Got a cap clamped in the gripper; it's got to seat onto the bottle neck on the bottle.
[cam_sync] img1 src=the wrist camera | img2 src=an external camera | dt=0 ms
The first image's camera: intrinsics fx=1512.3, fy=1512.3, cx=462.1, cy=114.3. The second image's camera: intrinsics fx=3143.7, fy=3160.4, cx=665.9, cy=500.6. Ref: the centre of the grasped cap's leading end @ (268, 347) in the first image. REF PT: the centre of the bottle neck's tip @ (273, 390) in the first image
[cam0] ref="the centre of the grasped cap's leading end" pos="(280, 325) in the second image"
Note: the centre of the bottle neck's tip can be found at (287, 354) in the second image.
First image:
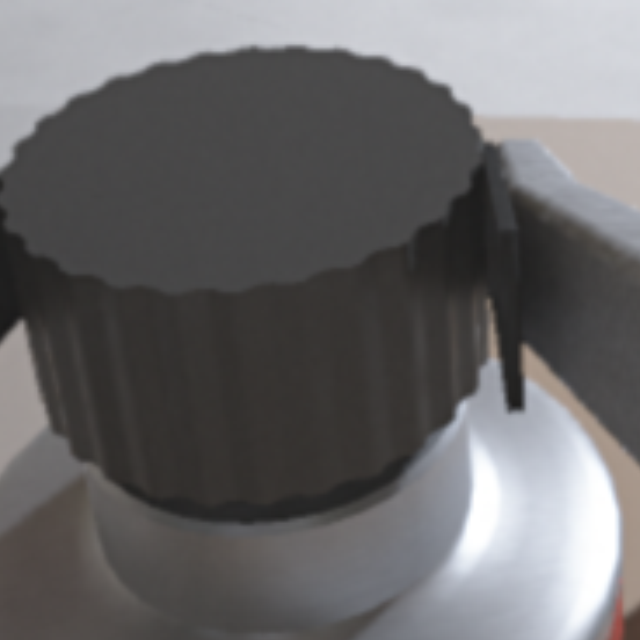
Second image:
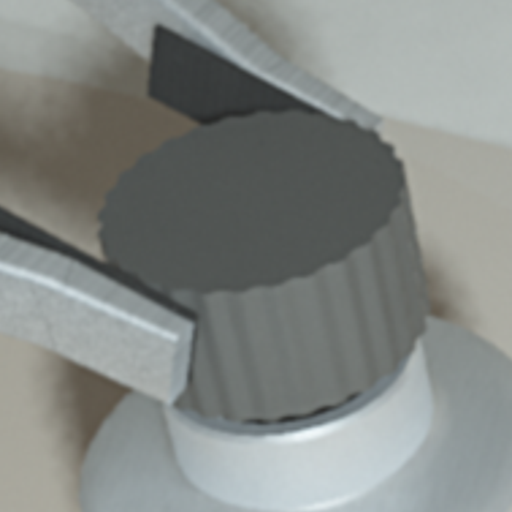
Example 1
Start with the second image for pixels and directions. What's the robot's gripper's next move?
It's lined up and straight, so push it straight on.
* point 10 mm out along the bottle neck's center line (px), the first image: (263, 309)
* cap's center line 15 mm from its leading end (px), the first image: (251, 219)
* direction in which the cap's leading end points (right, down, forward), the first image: [0.04, 0.87, 0.49]
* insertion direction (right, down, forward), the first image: [0.04, 0.87, 0.48]
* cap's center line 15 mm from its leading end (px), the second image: (261, 241)
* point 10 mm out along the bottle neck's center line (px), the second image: (275, 299)
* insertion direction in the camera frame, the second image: [0.11, 0.75, 0.65]
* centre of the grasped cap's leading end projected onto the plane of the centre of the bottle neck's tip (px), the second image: (287, 354)
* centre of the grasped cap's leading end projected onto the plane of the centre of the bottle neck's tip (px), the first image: (273, 390)
